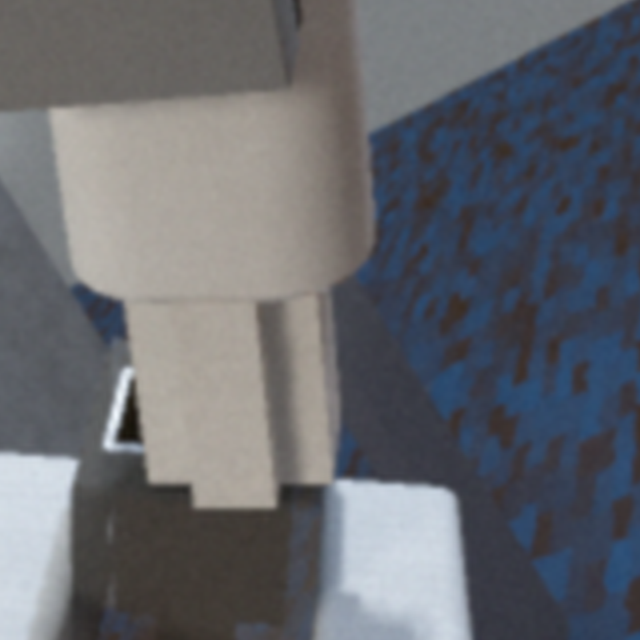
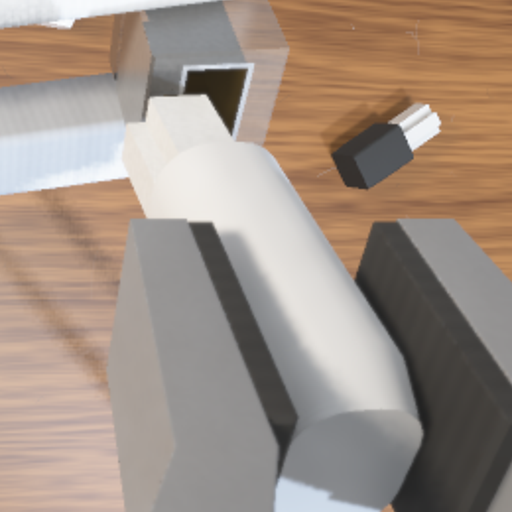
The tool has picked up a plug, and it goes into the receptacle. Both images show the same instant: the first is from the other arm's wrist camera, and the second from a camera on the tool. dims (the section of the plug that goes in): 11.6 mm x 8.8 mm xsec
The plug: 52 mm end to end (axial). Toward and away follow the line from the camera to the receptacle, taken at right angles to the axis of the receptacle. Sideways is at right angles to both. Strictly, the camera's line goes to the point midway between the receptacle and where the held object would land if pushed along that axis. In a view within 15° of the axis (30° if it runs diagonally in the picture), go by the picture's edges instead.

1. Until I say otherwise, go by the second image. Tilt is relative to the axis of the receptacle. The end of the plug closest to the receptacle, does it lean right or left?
It leans left.

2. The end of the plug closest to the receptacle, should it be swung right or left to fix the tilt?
It should be swung right.

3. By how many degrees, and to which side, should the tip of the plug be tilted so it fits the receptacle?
7° to the right

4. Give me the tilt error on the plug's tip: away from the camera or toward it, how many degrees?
Away from the camera, 5°

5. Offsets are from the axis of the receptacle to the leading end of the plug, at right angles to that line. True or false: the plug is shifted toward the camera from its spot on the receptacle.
False

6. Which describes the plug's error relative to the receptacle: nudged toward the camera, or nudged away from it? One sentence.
It's nudged away from the camera.

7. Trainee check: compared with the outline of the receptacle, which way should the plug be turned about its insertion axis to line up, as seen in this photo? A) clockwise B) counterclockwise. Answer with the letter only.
B

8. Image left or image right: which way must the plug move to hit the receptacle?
Image right
